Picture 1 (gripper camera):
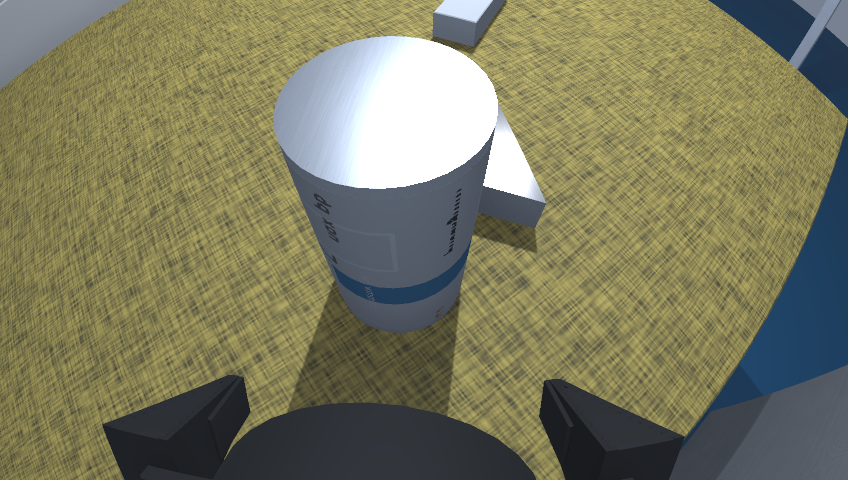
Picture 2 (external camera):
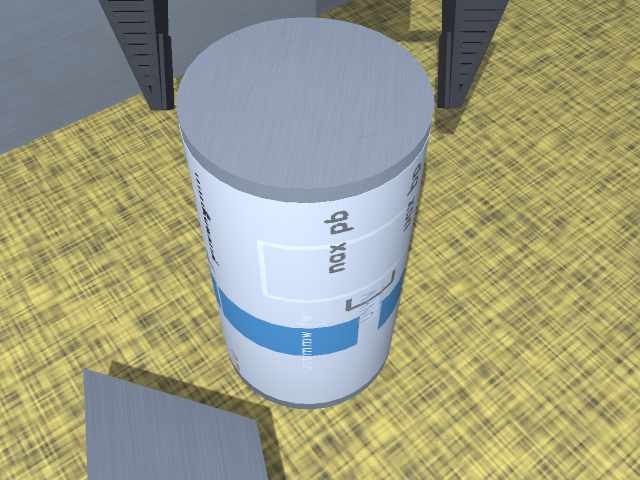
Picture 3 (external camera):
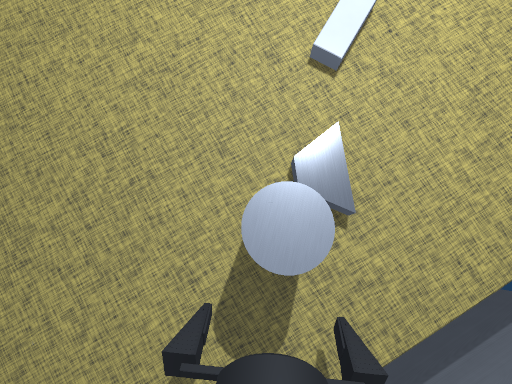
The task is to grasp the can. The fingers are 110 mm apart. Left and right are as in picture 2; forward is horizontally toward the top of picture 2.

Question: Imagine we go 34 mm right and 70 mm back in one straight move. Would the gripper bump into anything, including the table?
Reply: Yes
